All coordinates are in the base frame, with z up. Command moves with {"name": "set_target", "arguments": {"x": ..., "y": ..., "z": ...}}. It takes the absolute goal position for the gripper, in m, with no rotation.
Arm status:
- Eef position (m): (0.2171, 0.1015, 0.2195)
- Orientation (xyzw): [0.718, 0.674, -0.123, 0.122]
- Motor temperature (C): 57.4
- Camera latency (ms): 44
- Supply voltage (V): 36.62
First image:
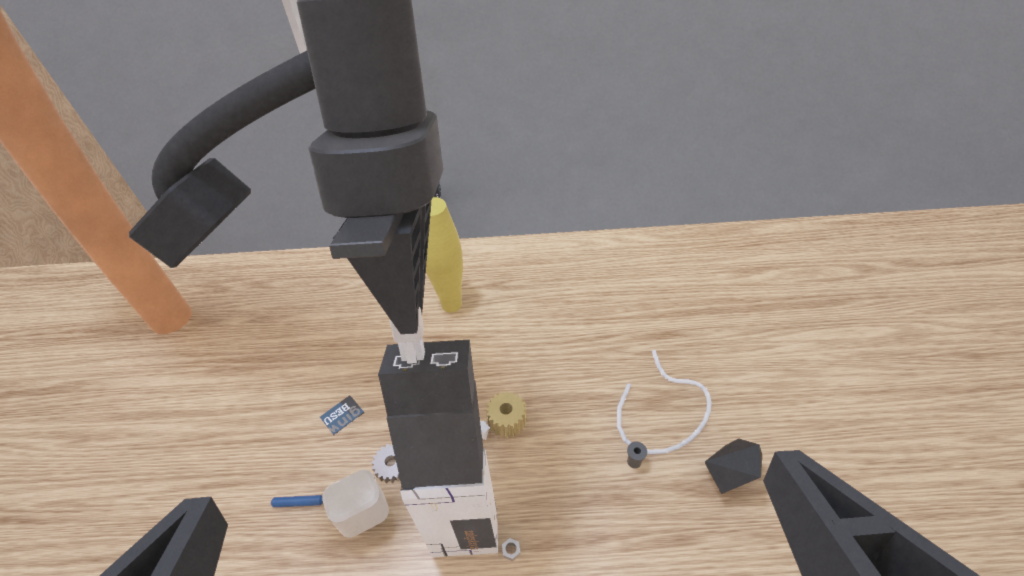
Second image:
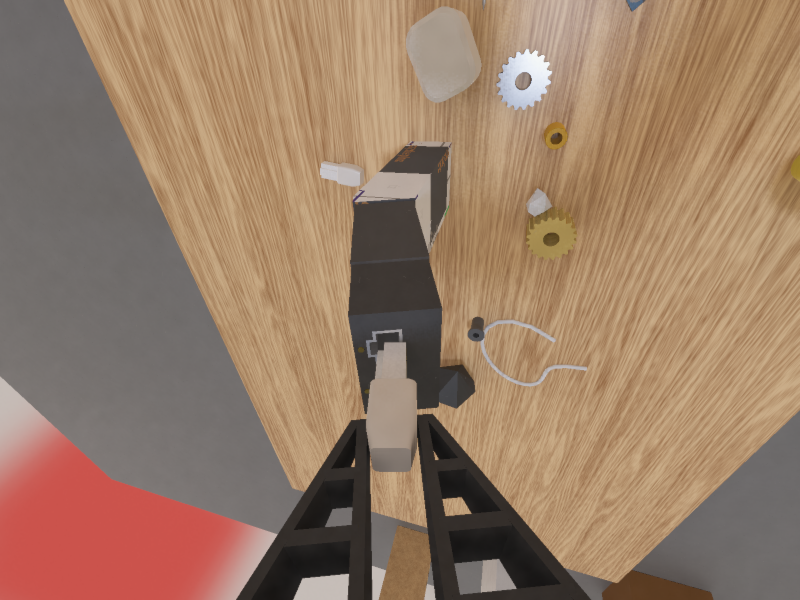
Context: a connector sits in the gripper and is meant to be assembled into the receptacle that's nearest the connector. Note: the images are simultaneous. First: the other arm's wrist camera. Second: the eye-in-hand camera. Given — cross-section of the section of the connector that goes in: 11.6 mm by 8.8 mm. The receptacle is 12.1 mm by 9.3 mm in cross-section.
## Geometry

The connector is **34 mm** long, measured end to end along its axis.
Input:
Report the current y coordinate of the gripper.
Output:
0.1015

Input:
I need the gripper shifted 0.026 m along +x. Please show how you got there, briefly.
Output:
Now at (0.2171, 0.1015, 0.2195)
Move by (0.0260, 0.0000, 0.0000)
x: 0.2171 + 0.0260 = 0.2431
y: 0.1015 + 0.0000 = 0.1015
z: 0.2195 + 0.0000 = 0.2195
=> {"name": "set_target", "arguments": {"x": 0.2431, "y": 0.1015, "z": 0.2195}}
